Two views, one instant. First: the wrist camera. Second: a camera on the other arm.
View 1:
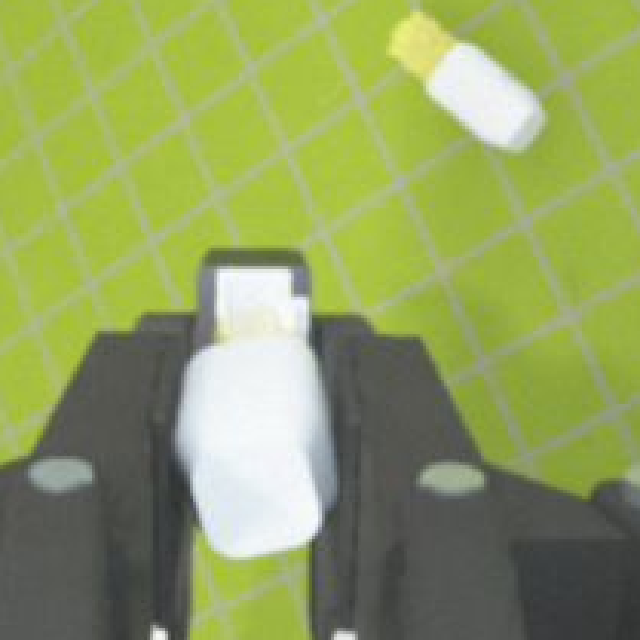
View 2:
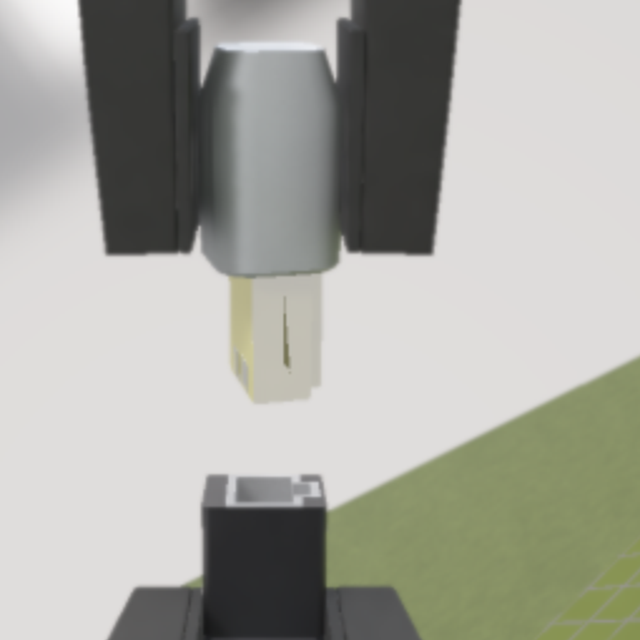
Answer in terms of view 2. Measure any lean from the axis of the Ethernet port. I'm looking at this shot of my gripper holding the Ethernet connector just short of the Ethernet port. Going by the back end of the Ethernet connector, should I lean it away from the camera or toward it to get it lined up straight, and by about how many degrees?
Away from the camera, 11°

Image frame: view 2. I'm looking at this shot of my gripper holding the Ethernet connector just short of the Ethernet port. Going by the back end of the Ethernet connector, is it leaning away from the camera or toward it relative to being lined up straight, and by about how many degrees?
Toward the camera, 11°

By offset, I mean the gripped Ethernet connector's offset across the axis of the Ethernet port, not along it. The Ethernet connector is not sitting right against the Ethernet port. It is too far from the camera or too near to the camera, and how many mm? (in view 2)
Too near to the camera, by 2 mm.

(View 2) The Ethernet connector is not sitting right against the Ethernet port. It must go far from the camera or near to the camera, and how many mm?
Far from the camera, by 2 mm.

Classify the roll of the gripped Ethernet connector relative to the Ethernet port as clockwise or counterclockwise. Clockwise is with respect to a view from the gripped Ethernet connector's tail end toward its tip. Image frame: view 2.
Counterclockwise

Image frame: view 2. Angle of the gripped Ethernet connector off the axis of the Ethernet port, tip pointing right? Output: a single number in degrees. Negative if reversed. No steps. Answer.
0
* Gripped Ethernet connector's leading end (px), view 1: [258, 354]
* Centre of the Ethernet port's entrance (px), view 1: [253, 326]
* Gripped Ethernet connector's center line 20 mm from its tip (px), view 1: [257, 420]
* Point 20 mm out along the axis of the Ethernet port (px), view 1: [253, 348]
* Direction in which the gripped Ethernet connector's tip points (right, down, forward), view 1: [0.00, -0.32, 0.95]
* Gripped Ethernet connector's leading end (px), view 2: [269, 384]
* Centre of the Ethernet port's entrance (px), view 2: [264, 489]
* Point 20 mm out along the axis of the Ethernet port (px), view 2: [264, 323]
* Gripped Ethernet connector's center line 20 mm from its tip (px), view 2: [269, 216]
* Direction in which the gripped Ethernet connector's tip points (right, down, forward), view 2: [0.00, 0.84, 0.54]
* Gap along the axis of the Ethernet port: 13 mm
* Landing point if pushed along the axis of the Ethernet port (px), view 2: [269, 493]
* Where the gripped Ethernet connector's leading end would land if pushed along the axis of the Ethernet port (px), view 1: [258, 339]
